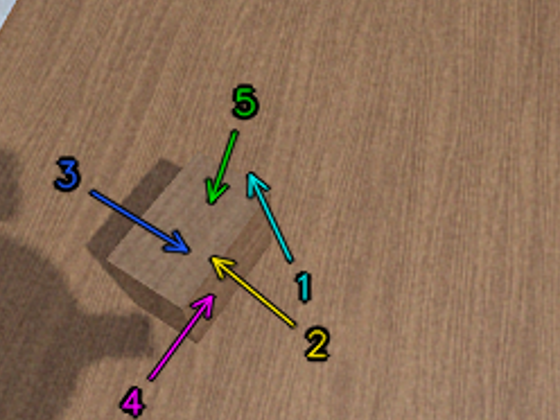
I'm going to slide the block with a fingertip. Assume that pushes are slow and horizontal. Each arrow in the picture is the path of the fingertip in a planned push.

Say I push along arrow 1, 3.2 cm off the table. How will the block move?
It slides, and turns counterclockwise by about 30° (seen from above).
